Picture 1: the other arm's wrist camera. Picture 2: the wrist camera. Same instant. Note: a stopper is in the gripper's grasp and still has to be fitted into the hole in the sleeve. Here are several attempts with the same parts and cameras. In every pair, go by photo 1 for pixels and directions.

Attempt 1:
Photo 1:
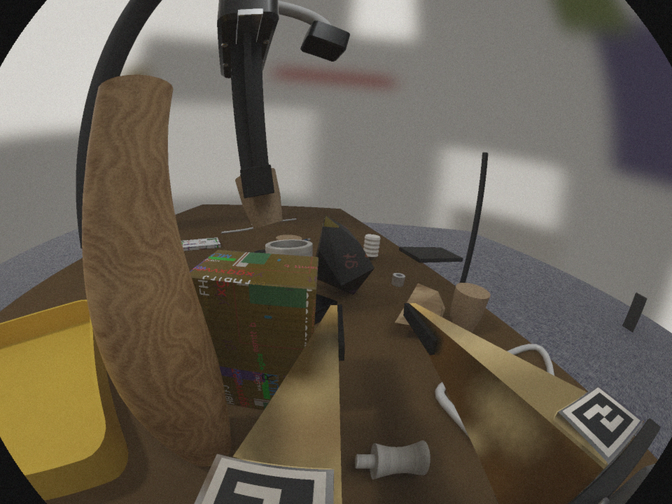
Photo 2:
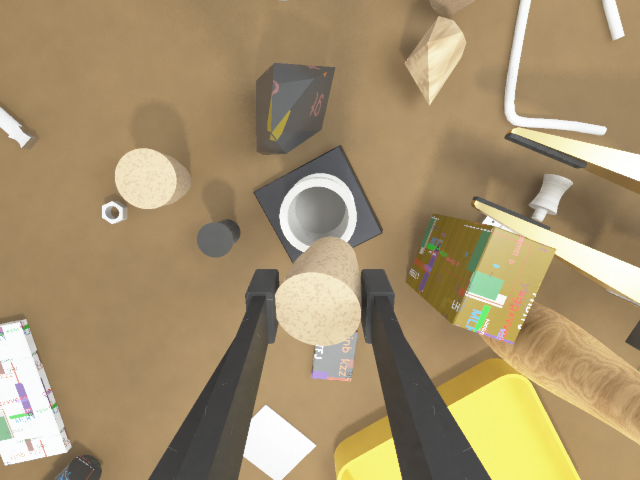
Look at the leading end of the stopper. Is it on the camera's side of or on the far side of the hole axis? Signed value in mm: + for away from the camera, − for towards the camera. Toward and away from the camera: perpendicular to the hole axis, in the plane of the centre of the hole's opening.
-9.6

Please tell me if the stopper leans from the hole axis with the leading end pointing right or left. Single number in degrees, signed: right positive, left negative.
14

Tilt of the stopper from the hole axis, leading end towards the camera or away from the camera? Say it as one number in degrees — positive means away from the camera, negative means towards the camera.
-6
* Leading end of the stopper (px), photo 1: [268, 224]
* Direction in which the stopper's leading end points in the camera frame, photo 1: [0.25, 0.95, 0.18]

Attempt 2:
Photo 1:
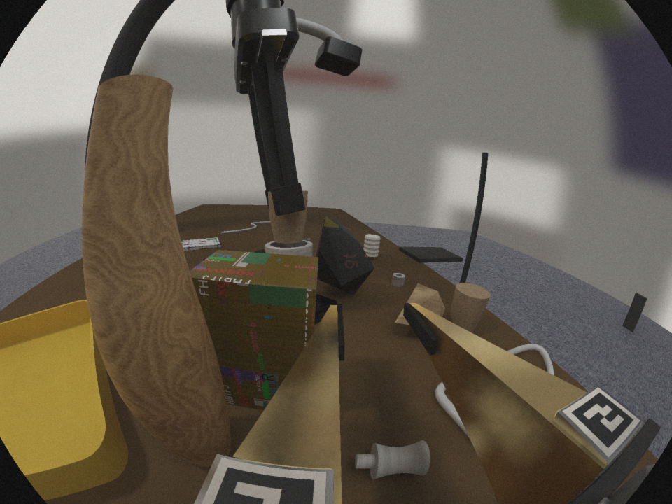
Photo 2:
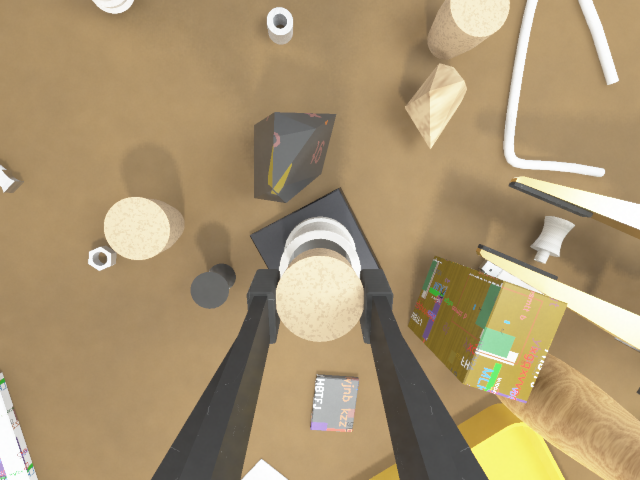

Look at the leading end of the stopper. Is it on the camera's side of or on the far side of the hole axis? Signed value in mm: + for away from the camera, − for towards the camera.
0.0

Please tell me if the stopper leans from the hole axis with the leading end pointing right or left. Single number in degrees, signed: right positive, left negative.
0

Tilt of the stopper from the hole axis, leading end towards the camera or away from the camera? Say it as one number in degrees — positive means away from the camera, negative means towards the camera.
0
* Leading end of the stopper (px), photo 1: [288, 240]
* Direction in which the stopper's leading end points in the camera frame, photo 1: [-0.01, 0.97, 0.23]

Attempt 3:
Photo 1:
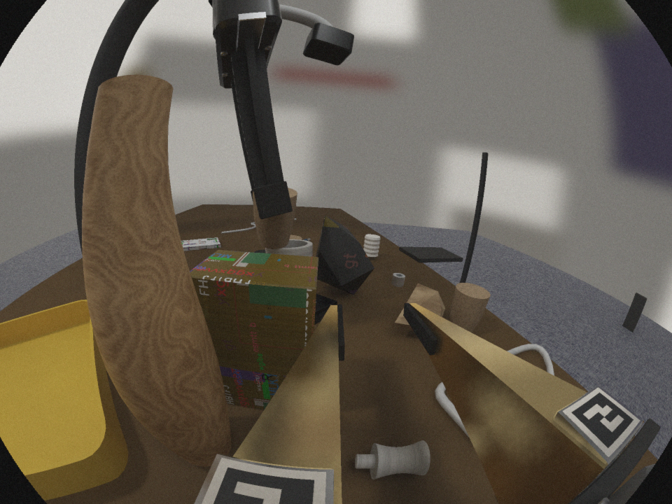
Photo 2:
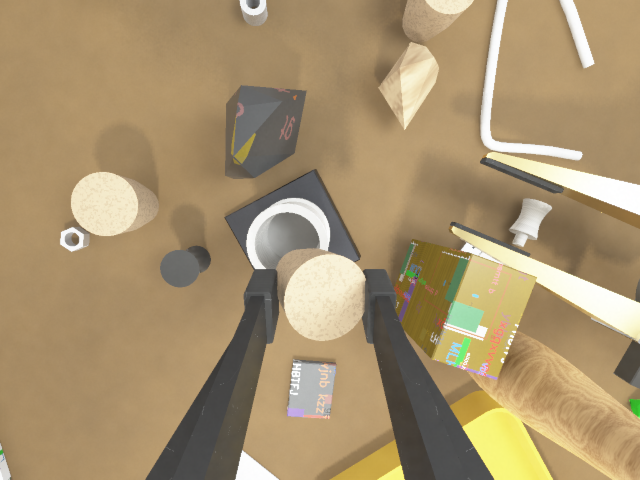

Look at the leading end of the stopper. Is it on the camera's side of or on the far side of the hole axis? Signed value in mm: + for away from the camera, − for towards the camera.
-8.2

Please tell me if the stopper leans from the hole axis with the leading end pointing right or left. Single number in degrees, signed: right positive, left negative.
-3

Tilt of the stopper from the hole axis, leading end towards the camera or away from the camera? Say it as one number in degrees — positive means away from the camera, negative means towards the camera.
18
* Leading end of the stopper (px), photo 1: [274, 241]
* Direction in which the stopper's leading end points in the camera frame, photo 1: [-0.13, 0.86, 0.50]

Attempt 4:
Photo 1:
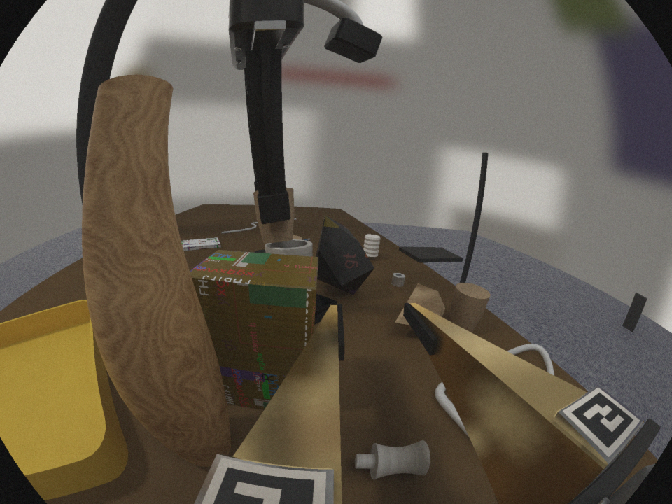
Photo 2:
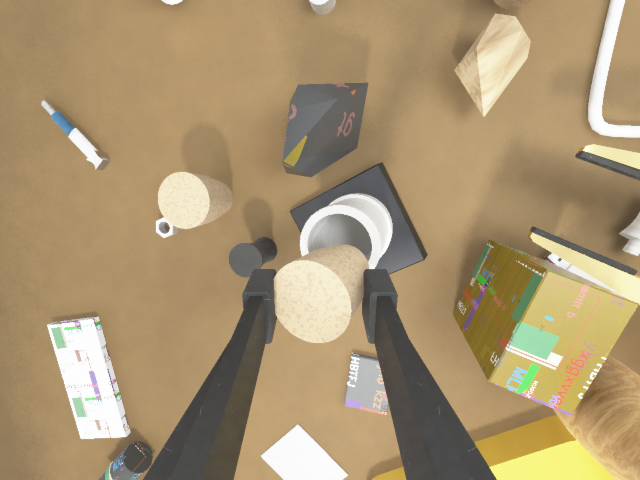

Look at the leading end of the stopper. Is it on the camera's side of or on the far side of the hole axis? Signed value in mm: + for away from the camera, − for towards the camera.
-5.5

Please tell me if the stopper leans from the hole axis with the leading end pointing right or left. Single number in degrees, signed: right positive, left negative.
4

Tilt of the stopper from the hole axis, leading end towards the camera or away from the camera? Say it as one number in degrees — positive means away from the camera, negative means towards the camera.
-7
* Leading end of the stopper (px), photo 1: [278, 241]
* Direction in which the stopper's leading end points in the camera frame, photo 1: [0.09, 0.99, 0.13]

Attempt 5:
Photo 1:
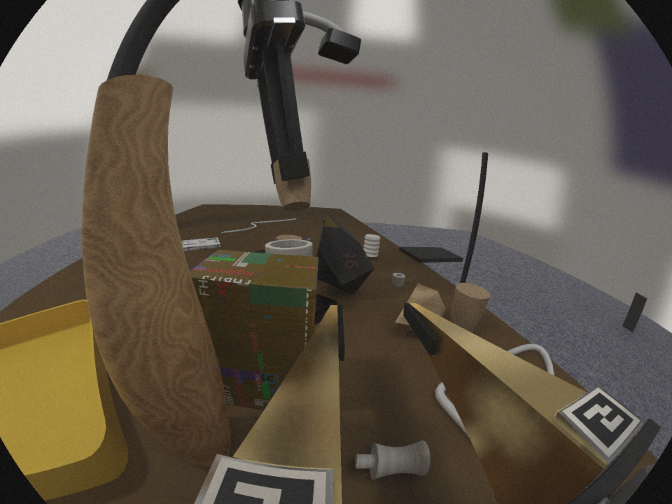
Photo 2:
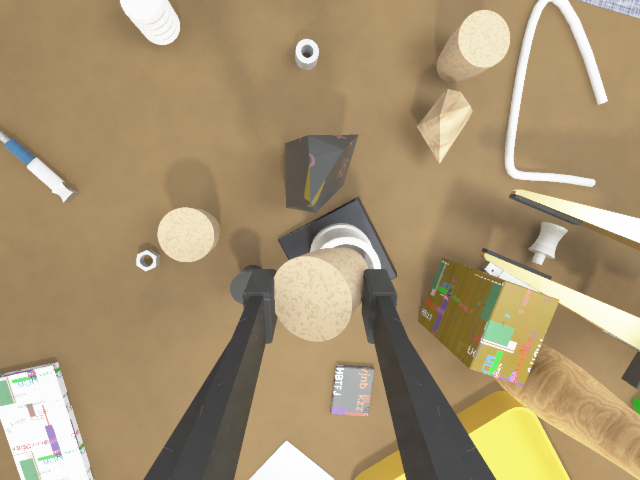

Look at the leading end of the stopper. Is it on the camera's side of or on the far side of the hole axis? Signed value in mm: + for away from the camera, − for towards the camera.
4.7

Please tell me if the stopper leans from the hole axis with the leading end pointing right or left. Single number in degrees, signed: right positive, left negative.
6

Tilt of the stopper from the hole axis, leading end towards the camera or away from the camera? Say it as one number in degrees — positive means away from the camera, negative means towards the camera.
-22
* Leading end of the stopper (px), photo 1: [296, 206]
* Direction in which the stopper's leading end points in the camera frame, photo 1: [0.16, 0.98, -0.12]

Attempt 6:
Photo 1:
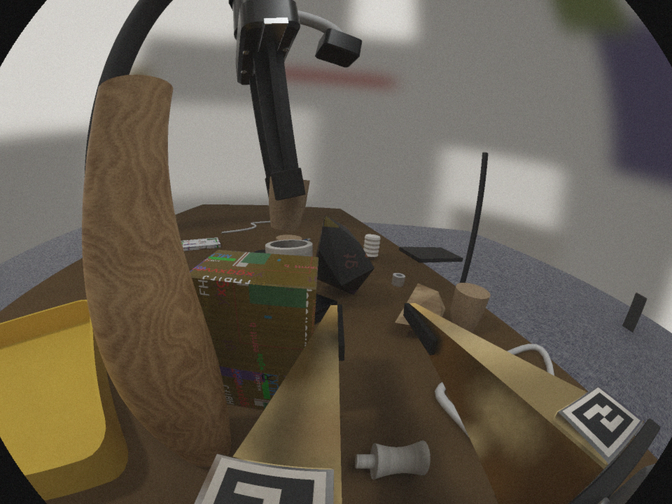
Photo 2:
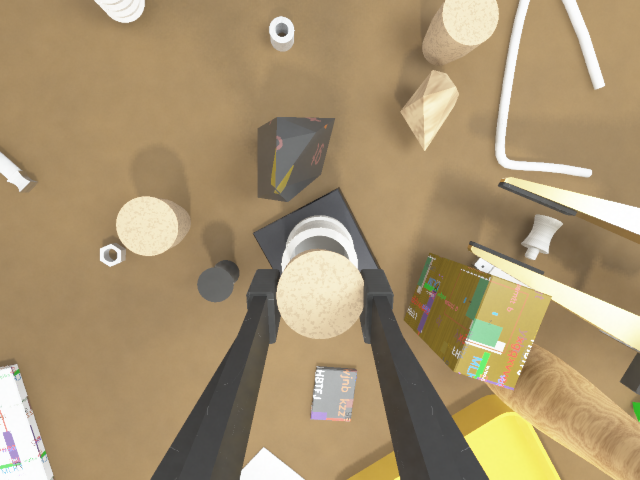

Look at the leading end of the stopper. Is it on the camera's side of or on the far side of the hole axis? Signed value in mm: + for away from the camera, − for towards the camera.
2.5

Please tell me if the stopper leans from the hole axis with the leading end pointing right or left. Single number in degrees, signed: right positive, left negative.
-7

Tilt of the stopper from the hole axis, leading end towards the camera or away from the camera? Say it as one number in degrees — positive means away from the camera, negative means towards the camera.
4
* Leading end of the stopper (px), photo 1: [284, 227]
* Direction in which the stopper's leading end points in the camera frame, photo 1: [-0.14, 0.95, 0.27]
